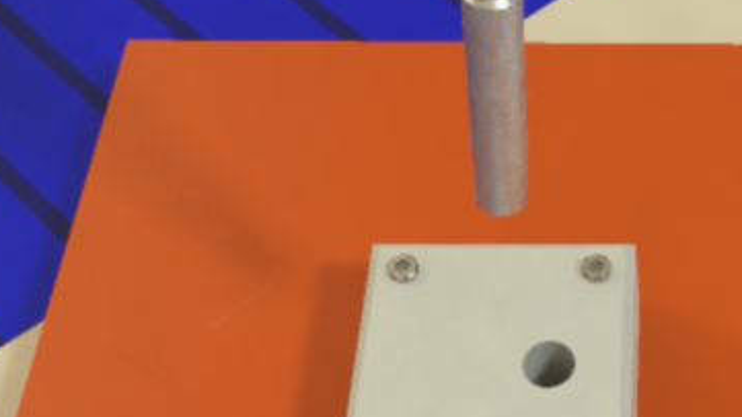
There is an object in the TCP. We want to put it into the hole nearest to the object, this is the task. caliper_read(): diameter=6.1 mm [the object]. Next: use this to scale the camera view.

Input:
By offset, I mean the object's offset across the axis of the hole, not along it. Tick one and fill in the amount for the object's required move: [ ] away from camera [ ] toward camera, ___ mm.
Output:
Toward camera, 2.5 mm
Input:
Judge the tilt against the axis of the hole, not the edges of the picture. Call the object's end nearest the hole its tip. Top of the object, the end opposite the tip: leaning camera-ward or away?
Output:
Away
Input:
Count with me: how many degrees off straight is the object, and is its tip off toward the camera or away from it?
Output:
12 degrees, toward the camera.
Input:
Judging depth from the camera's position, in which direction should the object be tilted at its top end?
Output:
Toward the camera's position
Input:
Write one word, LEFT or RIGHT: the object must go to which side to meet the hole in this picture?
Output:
RIGHT
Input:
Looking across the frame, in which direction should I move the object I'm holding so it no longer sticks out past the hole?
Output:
To the right.
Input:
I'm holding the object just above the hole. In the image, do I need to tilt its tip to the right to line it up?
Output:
Yes
